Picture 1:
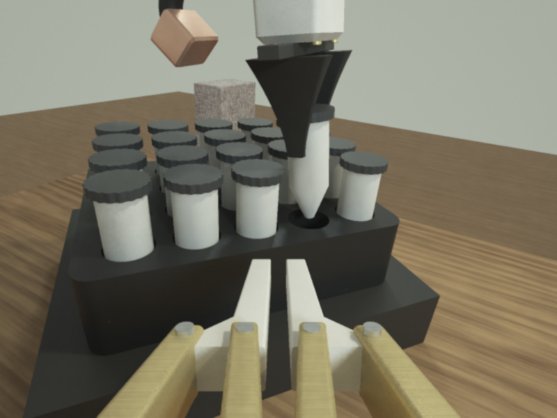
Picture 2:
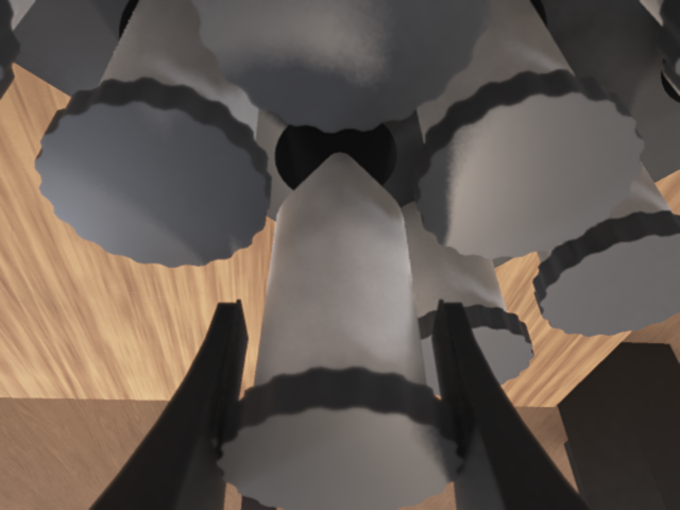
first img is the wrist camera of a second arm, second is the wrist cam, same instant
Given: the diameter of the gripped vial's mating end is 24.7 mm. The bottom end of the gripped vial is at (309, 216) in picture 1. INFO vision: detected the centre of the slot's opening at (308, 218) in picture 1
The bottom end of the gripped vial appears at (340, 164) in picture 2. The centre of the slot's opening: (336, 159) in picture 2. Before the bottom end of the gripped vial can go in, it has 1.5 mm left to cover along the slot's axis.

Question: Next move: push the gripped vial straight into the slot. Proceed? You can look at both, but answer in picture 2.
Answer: No. Swing the gripped vial's rear end 7° away from the camera, pivoting on its tip. Then slide it straight in.
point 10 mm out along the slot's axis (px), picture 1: (310, 205)
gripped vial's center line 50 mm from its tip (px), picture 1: (307, 141)
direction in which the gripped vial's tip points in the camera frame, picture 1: [0.06, 0.89, 0.45]
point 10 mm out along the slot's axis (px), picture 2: (337, 189)
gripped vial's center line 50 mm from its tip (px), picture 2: (340, 346)
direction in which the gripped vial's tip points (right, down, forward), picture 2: [0.00, -0.69, 0.73]
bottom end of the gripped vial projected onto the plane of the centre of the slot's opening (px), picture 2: (339, 160)
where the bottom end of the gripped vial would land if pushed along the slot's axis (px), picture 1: (309, 218)
